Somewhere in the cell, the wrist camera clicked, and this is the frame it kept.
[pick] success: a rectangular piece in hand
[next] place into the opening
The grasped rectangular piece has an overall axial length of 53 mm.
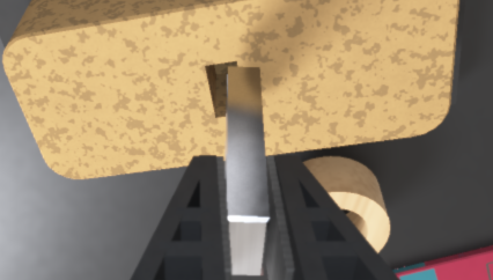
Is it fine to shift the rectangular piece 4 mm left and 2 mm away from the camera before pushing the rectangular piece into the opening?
No. Roll the rectangular piece 11 degrees counterclockwise, as seen from its tail end. Then make that move, and slide it straight in.
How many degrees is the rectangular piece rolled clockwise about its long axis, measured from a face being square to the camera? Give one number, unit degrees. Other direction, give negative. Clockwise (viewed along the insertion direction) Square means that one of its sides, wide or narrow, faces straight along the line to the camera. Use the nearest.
4
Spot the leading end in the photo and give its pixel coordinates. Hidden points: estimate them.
(242, 93)
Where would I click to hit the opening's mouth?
(225, 90)
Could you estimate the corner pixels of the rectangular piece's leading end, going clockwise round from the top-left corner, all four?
(230, 67), (257, 68), (253, 117), (227, 116)
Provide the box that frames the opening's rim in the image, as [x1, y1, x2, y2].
[204, 60, 245, 117]
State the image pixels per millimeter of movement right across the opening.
3.9
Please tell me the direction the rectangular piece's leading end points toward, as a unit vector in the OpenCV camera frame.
[0.05, -0.66, 0.75]
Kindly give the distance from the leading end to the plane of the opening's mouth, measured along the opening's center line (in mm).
4 mm
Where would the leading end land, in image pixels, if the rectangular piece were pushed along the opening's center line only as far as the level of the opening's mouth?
(241, 84)
